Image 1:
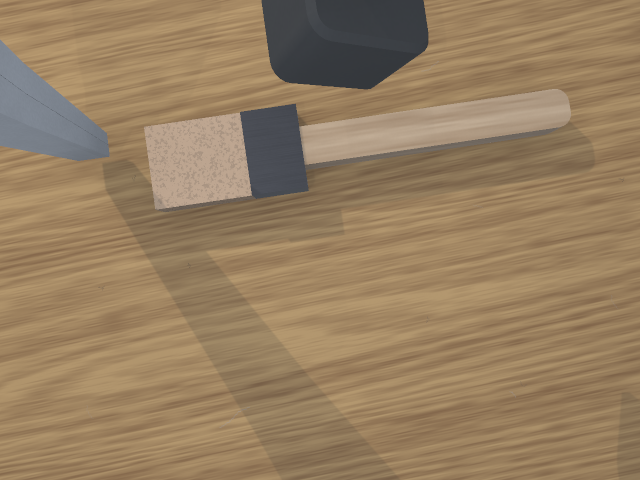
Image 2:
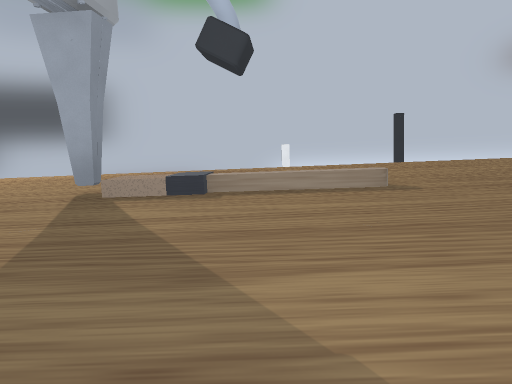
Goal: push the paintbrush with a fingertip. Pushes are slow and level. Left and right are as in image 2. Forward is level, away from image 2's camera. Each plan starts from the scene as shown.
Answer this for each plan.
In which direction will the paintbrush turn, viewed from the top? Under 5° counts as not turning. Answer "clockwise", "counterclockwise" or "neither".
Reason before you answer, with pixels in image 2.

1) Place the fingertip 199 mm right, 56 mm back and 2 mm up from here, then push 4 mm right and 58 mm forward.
Center of mass: (222, 181)
Path: (364, 178) to (348, 172)
Looking along the push, its line passes 95 mm right of the center of mass.
Pushing on the right turns it counterclockwise.
Answer: counterclockwise

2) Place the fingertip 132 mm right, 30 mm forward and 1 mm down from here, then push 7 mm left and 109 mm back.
Center of mass: (222, 181)
Path: (257, 176) to (245, 191)
Looking along the push, its line passes 22 mm left of the center of mass.
Pushing on the left turns it clockwise.
Answer: clockwise

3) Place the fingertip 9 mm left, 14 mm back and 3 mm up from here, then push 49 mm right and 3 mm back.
Center of mass: (222, 181)
Path: (67, 183) to (132, 181)
The line of the push goes through the center of mass.
That leaves almost no lever to turn it.
Answer: neither

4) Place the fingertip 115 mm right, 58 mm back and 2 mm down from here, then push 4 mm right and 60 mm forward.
Center of mass: (222, 181)
Path: (232, 189) to (241, 181)
Looking along the push, its line passes 12 mm right of the center of mass.
Pushing on the right turns it counterclockwise.
Answer: counterclockwise

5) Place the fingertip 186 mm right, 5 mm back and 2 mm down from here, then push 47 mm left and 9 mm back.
Center of mass: (222, 181)
Path: (329, 177) to (268, 181)
Looking along the push, its line passes 1 mm right of the center of mass.
That leaves almost no lever to turn it.
Answer: neither
